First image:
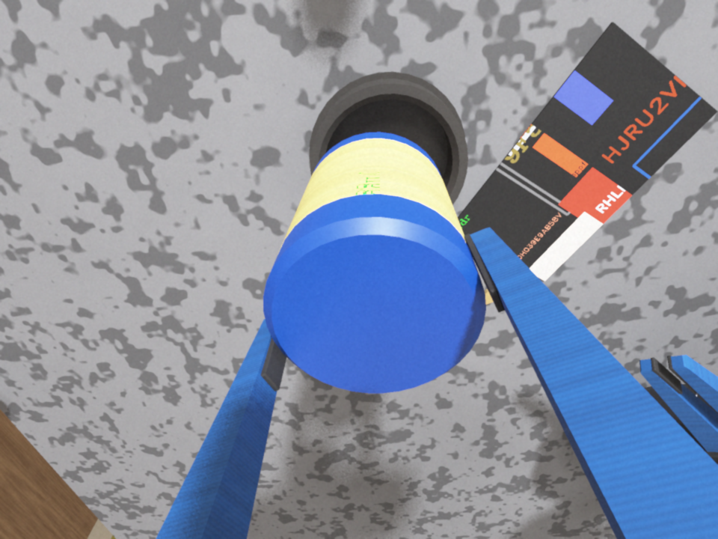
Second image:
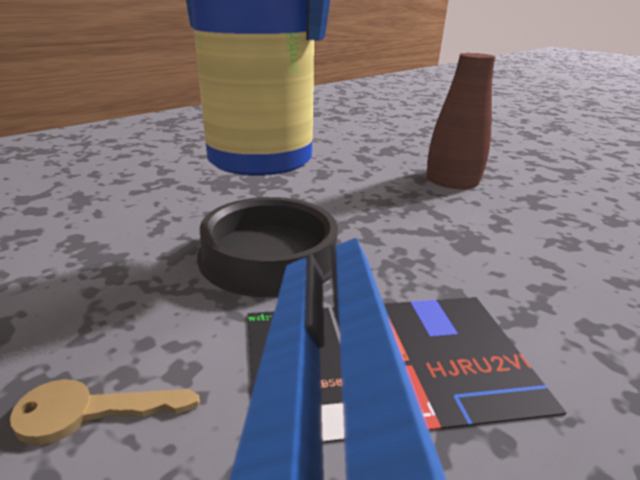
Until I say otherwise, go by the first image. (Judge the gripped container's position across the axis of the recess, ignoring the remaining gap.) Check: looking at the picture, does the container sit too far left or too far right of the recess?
Too far left
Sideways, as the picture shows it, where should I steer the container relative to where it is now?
Further right
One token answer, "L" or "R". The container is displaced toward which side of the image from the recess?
L
